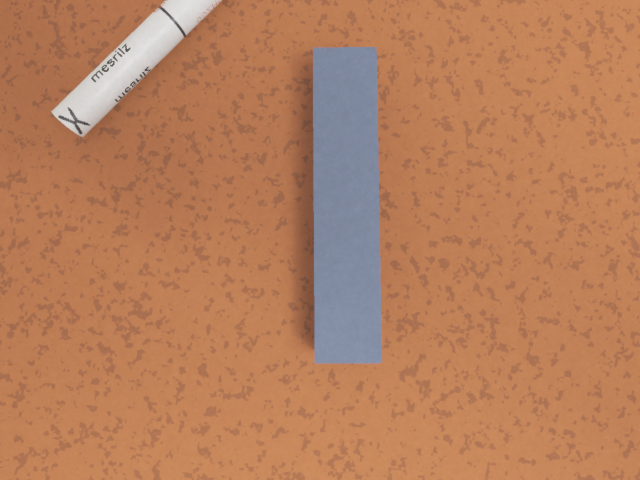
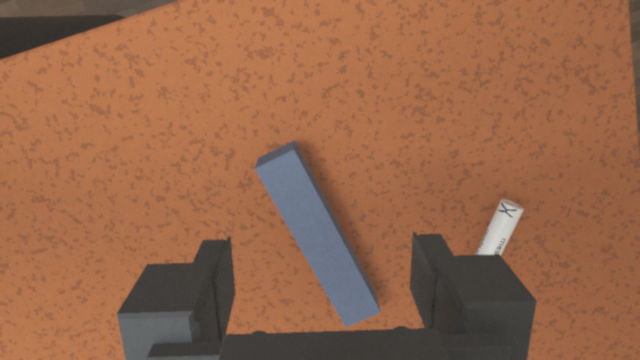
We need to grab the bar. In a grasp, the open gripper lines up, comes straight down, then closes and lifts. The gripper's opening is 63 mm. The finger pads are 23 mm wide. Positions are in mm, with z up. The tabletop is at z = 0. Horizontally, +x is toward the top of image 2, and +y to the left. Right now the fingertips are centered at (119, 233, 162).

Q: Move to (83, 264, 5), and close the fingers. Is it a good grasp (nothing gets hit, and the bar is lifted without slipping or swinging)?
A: No
